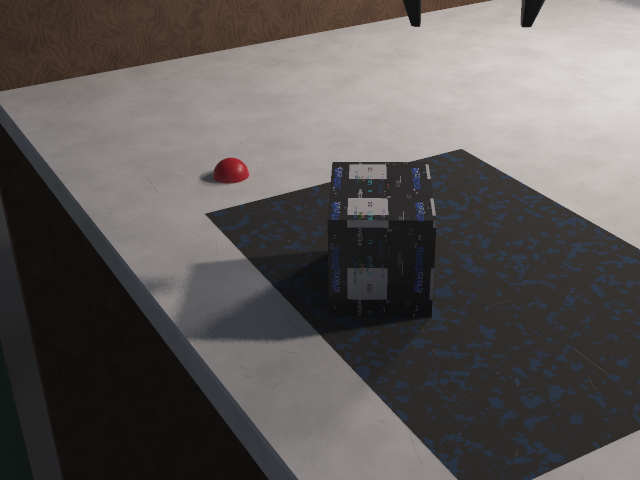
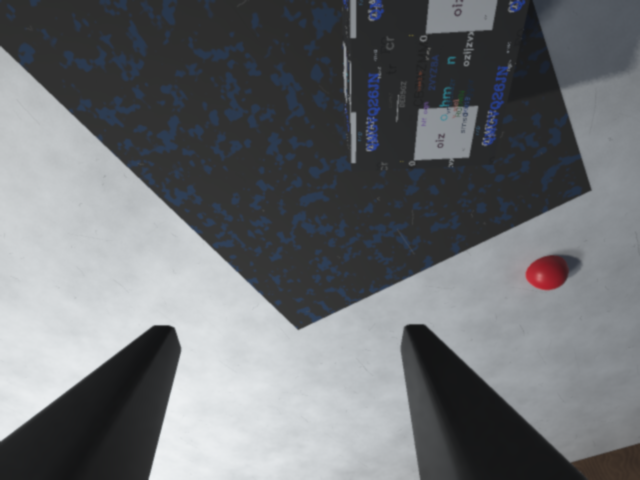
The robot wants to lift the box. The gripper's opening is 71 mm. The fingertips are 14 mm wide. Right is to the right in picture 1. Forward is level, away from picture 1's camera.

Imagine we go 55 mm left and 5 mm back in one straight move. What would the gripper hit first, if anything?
Nothing
